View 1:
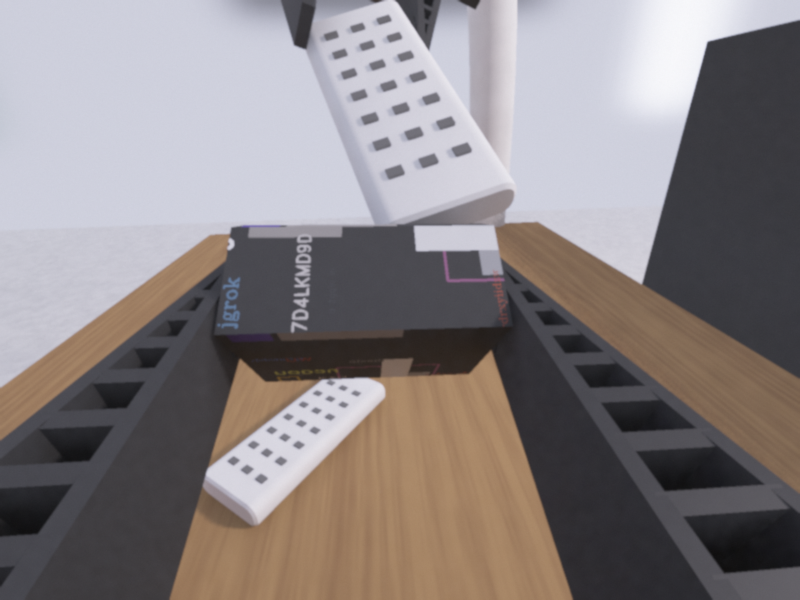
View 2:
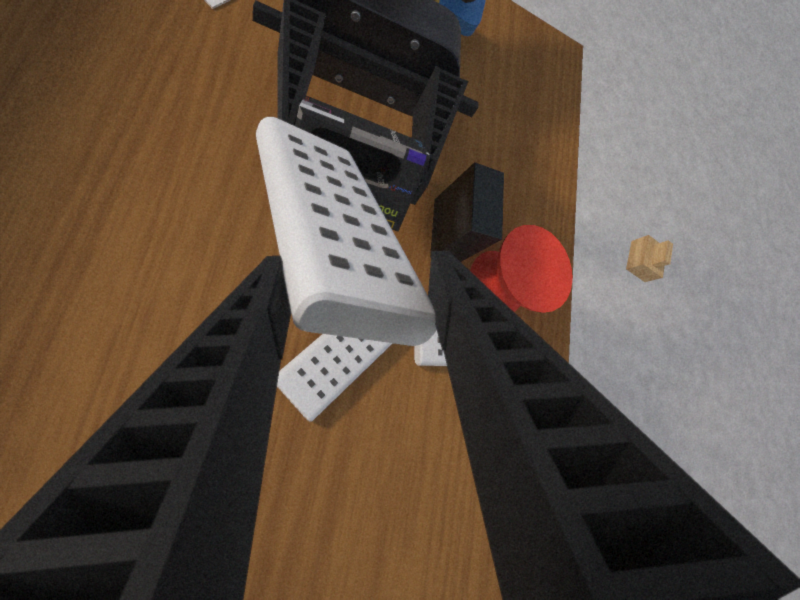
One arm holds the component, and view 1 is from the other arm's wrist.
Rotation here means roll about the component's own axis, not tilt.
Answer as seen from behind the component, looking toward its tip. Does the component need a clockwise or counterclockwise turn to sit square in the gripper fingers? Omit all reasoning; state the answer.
Counterclockwise
